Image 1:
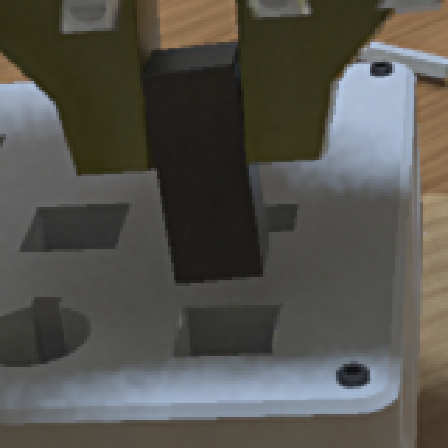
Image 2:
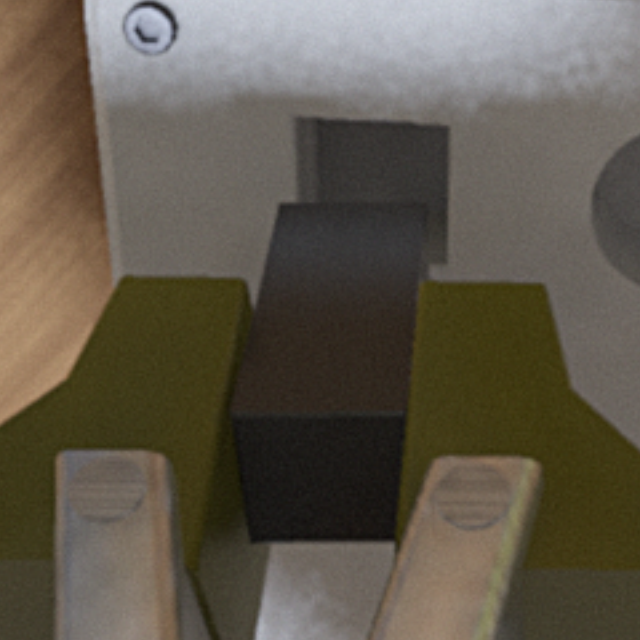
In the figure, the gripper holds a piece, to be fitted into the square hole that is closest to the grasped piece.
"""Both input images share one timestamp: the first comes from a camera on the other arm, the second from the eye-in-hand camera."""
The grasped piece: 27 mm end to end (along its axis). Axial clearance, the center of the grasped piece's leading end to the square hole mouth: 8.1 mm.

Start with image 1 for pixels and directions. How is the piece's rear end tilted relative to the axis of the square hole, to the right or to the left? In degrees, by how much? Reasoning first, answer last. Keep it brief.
Leading end at (223, 264)
20 mm back along its center line: (200, 112)
If it were straight, that would be at (205, 118)
The difference has a component of 4.2 px to the left
At about 8.24 px/mm, that's 4.2 / 8.24 = 0.5 mm
Its rear end leans asin(0.5 / 20) = 1° that way, so its leading end points to the right
Final answer: Left, 1 degree

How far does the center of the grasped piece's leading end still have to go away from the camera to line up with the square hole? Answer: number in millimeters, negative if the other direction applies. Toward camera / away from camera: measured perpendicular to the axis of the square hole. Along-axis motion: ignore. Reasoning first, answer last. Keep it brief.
Image 1: leading end at (223, 264), square hole at (226, 328)
Image 2: leading end at (358, 263), square hole at (372, 194)
Let g be the gap along the axis, d the offset away from image 1's camera, and s the offset to the right in image 1
s ≈ 0.6 mm
In image 1 it looks 8.2 mm out along the axis: 0.86 g + 0.5 d = 8.2
In image 2 it looks 5.5 mm out along the axis: 0.41 g + 0.82 d + 0.4 s = 5.5
Solving: g = 8.2 mm, d = 2.3 mm
Final answer: -2.3

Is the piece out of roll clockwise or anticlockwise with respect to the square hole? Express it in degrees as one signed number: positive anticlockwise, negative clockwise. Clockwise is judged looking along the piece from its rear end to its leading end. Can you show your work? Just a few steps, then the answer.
Across its leading end, its midline runs from (180, 268) to (267, 259)
Matched to the square hole, that would run from (180, 267) to (266, 260)
So it's rolled about 2° anticlockwise
Final answer: 2

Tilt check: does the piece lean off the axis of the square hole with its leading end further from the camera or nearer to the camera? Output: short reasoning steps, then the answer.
Leading end at (223, 264)
20 mm back along its center line: (200, 112)
If it were straight, that would be at (205, 118)
The difference has a component of 7.5 px further from the camera
At about 3.29 px/mm, that's 7.5 / 3.29 = 2.3 mm
Its rear end leans asin(2.3 / 20) = 7° that way, so its leading end points nearer to the camera
Final answer: Nearer

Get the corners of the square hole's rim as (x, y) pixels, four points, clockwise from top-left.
(185, 305), (279, 302), (270, 352), (172, 355)

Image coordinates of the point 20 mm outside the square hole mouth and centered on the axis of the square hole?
(209, 188)

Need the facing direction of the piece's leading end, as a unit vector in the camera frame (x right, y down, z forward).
[0.13, 0.89, 0.44]

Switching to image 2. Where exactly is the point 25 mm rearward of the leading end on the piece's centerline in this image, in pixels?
(328, 462)

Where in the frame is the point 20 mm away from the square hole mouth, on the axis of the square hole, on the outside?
(339, 305)

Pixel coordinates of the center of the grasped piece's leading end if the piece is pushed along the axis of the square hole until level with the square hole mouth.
(370, 221)

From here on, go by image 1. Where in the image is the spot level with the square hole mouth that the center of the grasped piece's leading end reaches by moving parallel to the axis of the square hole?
(230, 319)

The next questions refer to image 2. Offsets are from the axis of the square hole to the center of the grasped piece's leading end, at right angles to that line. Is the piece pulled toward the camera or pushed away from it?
pushed

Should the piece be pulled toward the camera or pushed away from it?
pulled
